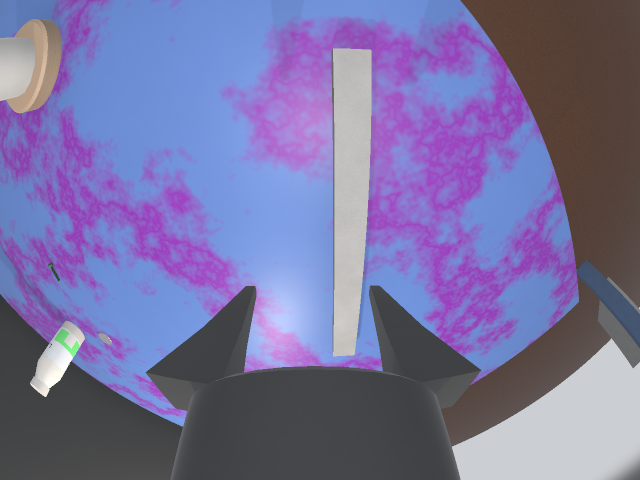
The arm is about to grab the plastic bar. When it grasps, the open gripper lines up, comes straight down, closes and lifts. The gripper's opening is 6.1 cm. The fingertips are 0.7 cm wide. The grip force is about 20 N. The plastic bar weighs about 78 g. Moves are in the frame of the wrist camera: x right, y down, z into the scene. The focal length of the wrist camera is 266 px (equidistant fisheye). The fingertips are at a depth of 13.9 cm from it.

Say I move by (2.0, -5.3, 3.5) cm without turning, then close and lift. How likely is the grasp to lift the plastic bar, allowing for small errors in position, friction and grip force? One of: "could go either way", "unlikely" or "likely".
could go either way

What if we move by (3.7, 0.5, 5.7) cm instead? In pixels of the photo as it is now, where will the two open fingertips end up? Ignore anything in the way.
(323, 282) and (402, 280)

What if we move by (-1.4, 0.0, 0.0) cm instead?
(231, 288) and (343, 289)

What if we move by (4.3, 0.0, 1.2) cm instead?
(334, 286) and (432, 283)

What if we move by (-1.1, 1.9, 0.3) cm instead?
(239, 320) and (347, 321)

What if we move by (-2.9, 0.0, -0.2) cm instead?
(206, 288) and (315, 290)

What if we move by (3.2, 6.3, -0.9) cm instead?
(315, 400) and (419, 391)

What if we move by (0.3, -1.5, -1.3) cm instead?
(255, 264) and (381, 264)

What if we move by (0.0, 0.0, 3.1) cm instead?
(267, 281) and (361, 280)
